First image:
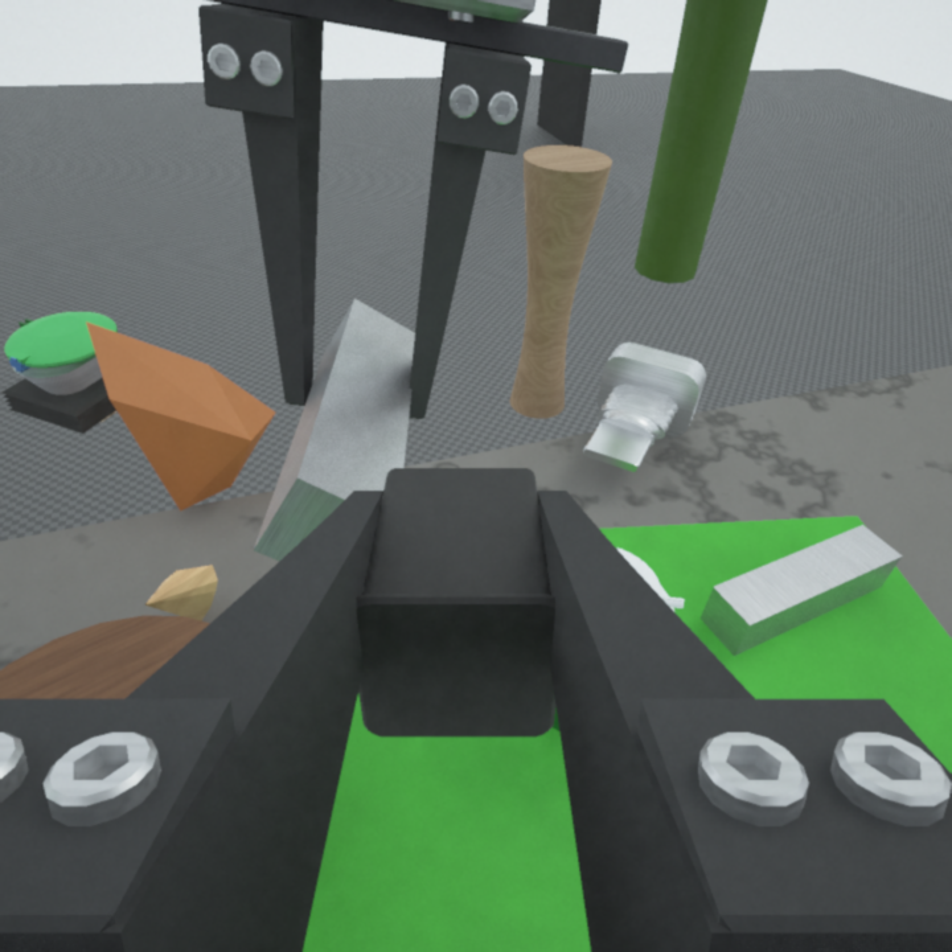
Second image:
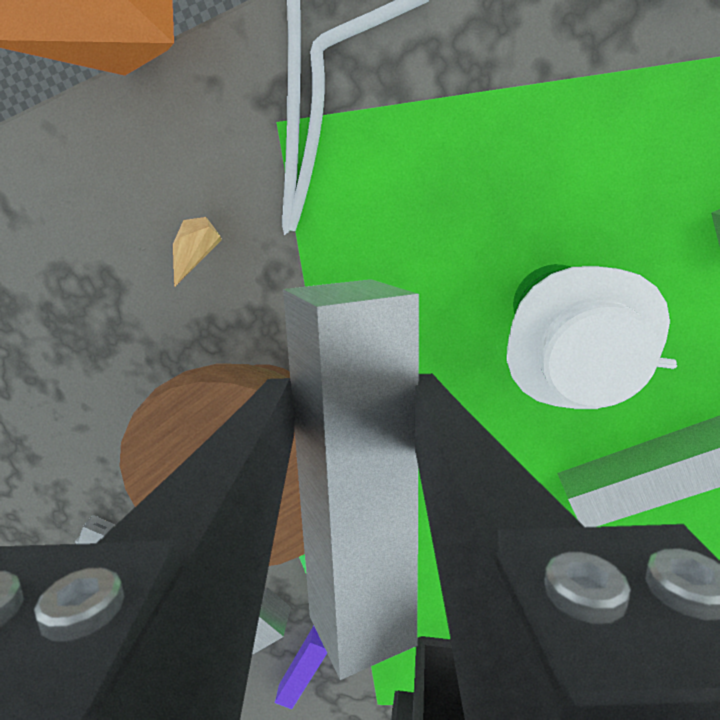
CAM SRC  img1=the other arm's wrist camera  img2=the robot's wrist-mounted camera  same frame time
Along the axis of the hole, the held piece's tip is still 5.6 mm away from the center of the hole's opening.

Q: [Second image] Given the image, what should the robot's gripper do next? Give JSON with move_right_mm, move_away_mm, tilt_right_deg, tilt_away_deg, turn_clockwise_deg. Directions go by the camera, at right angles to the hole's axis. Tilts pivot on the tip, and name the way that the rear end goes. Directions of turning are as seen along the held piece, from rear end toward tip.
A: {"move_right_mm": 28.8, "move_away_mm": -7.4, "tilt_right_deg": 2, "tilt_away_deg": 3, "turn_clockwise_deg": 33}
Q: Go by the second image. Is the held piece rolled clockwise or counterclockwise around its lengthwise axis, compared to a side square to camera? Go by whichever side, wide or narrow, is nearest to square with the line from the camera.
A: Counterclockwise
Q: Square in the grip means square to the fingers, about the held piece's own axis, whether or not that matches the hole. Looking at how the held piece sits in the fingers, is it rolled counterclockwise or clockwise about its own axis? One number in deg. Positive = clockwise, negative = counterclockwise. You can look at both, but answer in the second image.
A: -25
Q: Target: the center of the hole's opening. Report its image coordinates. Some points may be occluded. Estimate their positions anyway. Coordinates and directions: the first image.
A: (461, 526)
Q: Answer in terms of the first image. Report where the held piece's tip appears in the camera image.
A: (324, 537)
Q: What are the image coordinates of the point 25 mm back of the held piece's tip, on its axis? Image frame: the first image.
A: (340, 468)
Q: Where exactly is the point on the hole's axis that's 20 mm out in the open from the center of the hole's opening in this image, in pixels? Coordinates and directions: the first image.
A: (463, 471)
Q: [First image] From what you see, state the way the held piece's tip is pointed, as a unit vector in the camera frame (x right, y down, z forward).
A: [0.03, 0.58, -0.81]
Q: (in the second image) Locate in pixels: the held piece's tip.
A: (361, 630)
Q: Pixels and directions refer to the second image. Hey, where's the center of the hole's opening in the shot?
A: (468, 682)
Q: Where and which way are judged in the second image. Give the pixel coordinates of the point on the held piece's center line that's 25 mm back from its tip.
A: (358, 555)
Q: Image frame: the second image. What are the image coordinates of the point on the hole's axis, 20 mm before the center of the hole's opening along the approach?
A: (472, 618)
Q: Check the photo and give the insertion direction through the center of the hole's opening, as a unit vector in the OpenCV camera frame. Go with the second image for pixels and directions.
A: [0.00, 0.96, 0.27]
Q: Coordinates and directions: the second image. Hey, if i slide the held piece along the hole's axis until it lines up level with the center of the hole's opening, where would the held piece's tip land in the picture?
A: (361, 646)
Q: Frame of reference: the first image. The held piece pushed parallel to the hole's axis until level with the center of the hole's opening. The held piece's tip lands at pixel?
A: (319, 554)
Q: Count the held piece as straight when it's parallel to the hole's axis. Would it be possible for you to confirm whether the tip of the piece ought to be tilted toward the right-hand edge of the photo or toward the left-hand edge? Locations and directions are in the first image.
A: It ought to be tilted toward the left-hand edge.
